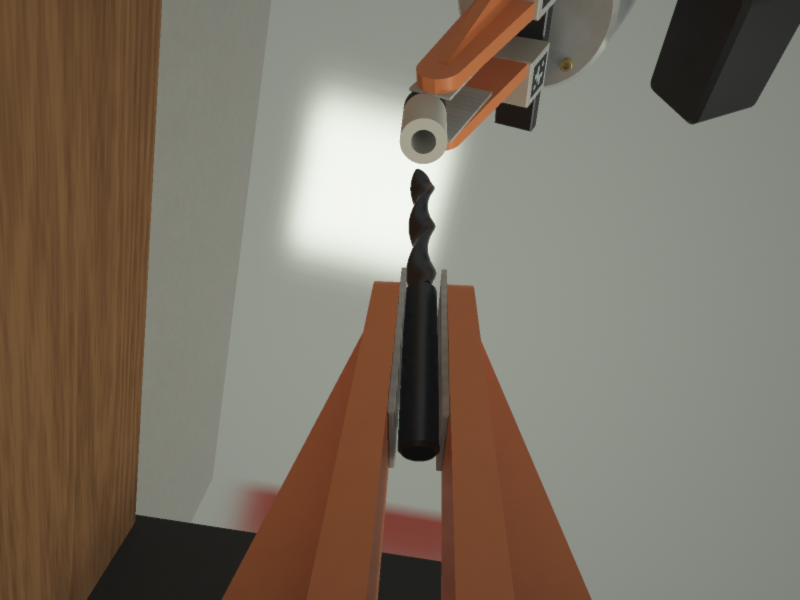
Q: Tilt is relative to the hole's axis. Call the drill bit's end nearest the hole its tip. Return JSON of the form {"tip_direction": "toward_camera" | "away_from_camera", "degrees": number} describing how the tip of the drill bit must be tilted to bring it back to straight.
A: {"tip_direction": "away_from_camera", "degrees": 2}
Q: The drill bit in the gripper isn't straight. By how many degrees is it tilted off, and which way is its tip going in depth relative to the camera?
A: 2°, tip toward the camera
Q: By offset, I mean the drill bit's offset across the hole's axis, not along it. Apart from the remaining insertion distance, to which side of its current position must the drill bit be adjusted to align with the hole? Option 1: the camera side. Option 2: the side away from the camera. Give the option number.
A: 2
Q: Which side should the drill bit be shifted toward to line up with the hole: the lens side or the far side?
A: the far side
